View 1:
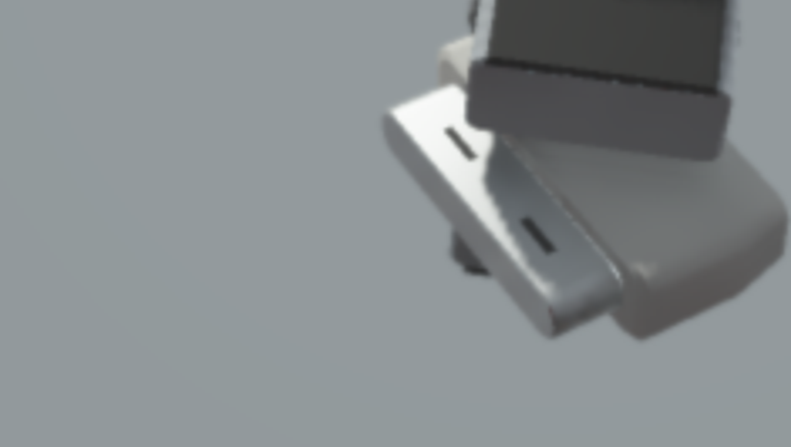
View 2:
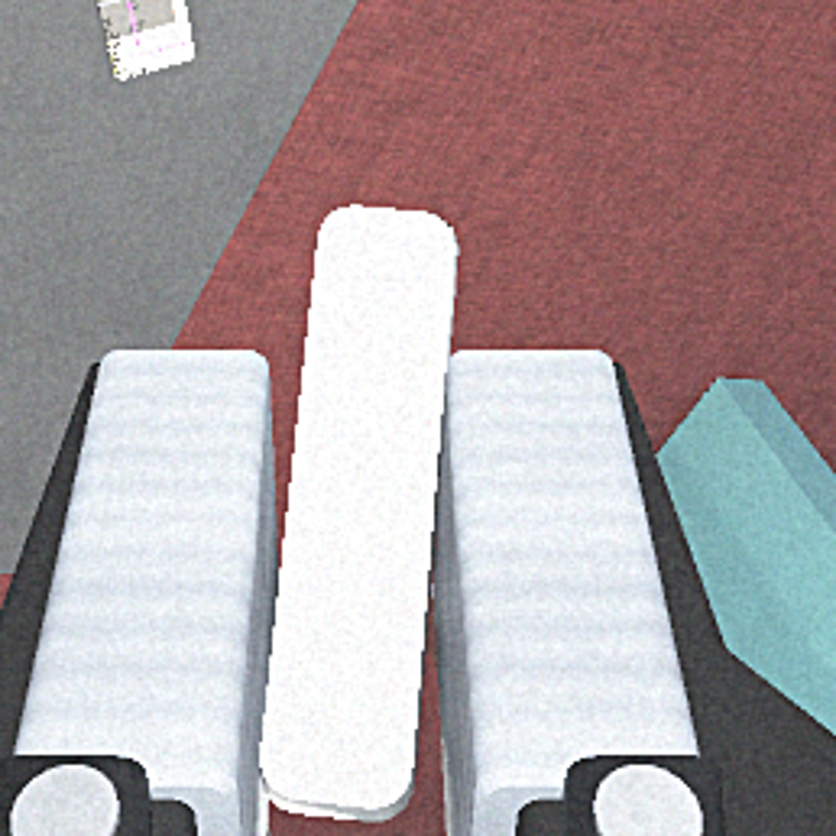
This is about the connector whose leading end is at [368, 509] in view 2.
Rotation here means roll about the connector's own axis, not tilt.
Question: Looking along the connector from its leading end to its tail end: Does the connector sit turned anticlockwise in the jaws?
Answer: yes
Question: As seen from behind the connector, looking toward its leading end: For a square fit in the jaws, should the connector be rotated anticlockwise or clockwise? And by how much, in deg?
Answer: 6° anticlockwise
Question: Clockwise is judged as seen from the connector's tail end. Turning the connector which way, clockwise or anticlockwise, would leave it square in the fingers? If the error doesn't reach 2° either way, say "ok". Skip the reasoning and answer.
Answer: anticlockwise
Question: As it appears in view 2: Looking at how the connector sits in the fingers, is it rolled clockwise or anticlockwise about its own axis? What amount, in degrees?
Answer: 6° clockwise
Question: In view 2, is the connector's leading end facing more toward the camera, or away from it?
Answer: away
